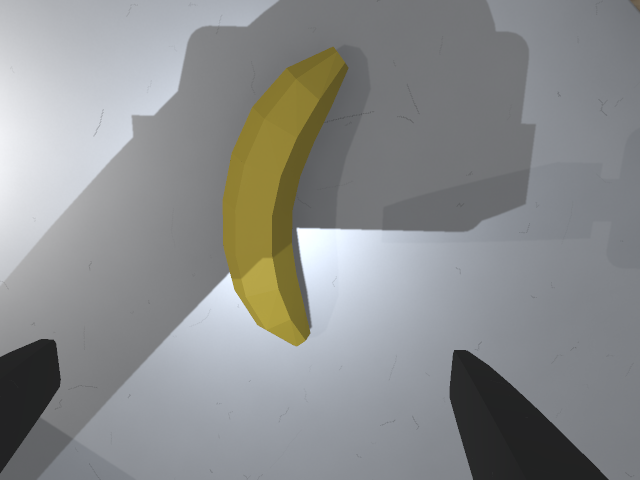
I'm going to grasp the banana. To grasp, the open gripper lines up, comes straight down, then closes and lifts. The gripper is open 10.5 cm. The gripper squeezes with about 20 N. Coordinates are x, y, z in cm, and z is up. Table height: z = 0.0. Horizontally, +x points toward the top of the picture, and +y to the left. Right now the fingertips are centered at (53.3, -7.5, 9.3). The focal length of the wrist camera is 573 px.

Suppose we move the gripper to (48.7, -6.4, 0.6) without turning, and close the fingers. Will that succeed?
No
